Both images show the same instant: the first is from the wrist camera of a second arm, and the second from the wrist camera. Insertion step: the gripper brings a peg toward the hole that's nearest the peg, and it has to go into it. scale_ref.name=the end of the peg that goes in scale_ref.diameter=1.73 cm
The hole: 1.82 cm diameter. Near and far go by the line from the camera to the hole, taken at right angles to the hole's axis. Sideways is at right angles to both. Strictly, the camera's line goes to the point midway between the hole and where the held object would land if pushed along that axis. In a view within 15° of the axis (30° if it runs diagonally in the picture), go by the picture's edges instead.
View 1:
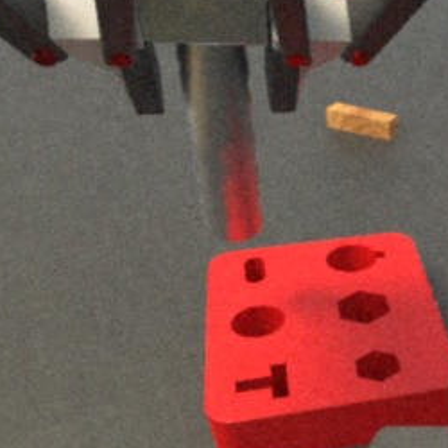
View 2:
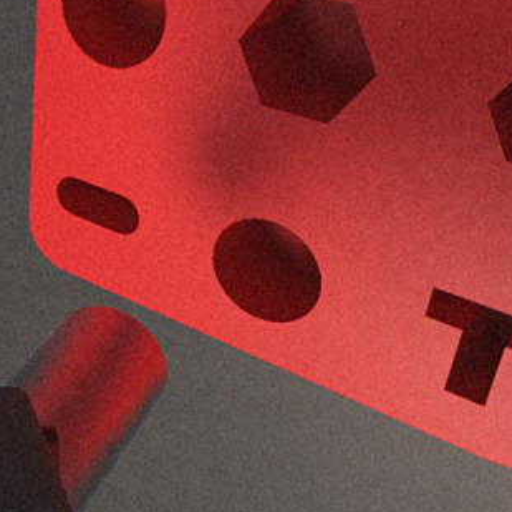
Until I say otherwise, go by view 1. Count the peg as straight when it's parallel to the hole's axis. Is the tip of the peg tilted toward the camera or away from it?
away
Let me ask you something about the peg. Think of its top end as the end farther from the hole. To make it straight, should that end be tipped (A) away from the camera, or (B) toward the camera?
A
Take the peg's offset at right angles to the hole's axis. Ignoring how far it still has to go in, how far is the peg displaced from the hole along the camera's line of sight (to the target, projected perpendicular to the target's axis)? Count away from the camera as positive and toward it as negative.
+6.9 mm
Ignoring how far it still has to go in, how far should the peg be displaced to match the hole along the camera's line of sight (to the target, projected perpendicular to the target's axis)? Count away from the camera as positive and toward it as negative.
-6.9 mm
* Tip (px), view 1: (234, 223)
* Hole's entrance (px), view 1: (258, 321)
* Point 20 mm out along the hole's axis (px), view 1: (246, 271)
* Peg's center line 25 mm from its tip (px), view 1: (225, 155)
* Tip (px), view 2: (107, 361)
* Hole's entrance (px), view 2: (264, 271)
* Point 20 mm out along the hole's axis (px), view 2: (200, 329)
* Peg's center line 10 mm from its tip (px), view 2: (79, 396)
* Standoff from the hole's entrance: 33.6 mm
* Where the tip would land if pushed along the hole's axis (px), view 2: (224, 261)
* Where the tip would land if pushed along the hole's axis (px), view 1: (253, 309)
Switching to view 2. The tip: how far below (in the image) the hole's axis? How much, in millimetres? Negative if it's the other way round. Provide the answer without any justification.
-5.2
